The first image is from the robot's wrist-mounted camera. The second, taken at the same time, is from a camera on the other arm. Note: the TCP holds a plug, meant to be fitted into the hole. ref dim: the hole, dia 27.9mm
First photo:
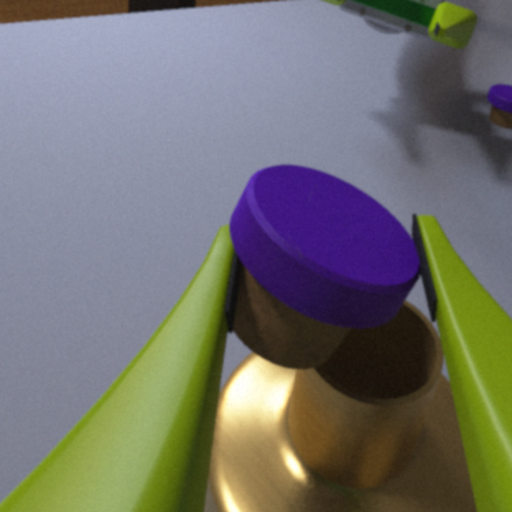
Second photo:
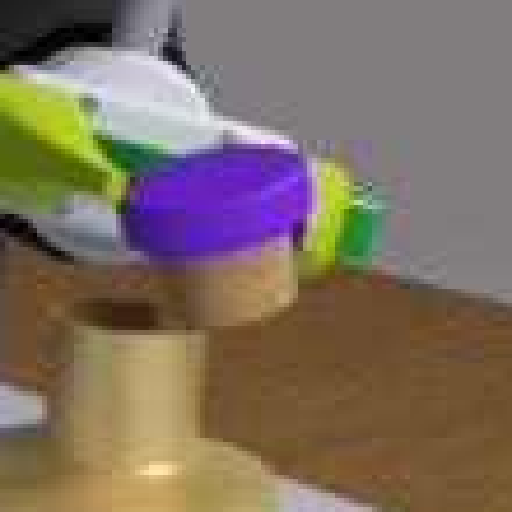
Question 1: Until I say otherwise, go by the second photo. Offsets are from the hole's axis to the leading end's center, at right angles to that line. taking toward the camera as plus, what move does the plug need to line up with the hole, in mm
+4 mm

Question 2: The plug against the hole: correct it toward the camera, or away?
toward the camera

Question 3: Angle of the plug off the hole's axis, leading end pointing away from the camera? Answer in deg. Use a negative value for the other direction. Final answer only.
10

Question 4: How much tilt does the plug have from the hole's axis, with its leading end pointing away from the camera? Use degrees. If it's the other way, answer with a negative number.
10

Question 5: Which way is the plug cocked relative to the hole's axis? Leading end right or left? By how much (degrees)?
Right, 16°

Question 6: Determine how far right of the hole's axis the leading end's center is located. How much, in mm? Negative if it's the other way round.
20

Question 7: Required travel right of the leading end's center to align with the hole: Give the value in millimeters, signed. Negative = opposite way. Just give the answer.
-20
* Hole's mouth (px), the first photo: (373, 339)
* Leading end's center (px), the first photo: (281, 318)
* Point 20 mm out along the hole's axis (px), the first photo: (391, 269)
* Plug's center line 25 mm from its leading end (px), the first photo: (335, 224)
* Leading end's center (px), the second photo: (233, 299)
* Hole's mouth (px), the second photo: (130, 315)
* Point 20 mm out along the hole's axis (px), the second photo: (139, 215)
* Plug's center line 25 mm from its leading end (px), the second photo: (211, 181)
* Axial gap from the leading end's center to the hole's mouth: 4 mm
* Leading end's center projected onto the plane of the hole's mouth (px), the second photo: (231, 320)
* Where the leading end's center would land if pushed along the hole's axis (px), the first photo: (279, 333)

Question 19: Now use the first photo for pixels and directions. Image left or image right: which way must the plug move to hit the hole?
Image right

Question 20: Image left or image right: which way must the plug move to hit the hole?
Image right

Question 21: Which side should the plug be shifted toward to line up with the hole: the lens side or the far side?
the far side

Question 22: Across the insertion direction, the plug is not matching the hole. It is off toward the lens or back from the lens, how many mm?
Toward the lens, 4 mm.
